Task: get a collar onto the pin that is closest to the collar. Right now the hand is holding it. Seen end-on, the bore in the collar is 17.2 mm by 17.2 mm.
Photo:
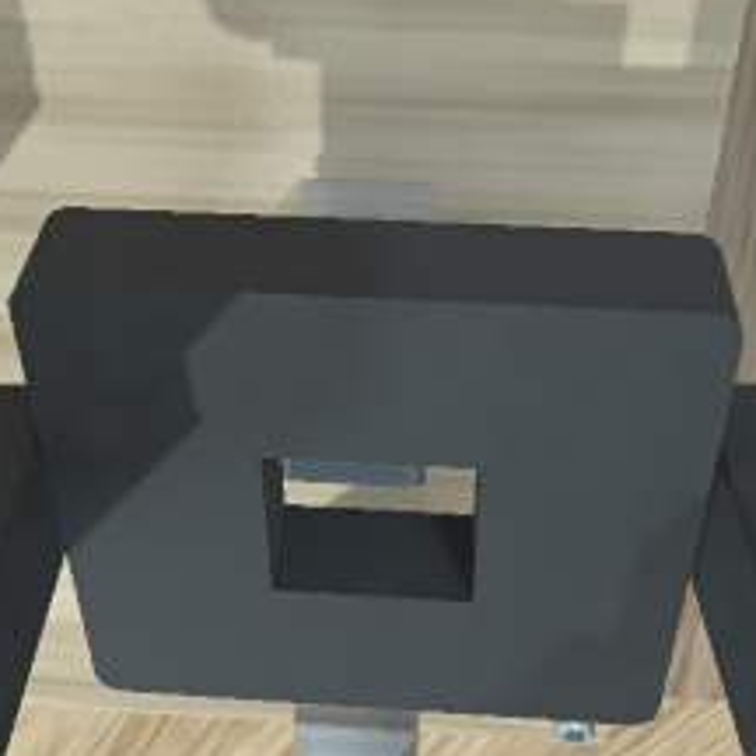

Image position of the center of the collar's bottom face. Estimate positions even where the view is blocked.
(378, 446)

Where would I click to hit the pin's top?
(345, 447)

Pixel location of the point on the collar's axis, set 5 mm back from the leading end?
(374, 494)

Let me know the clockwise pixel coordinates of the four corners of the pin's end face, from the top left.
(285, 404), (403, 410), (402, 487), (290, 481)

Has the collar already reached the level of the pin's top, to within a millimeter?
Yes

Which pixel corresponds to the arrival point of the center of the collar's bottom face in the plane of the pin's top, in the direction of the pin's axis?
(378, 444)

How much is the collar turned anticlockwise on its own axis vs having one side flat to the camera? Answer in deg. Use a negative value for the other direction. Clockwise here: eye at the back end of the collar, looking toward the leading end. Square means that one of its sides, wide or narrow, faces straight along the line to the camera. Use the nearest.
3

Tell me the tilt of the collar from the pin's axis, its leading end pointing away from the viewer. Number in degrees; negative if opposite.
0

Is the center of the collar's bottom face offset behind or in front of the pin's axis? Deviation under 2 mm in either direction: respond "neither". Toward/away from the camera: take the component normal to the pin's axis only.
neither
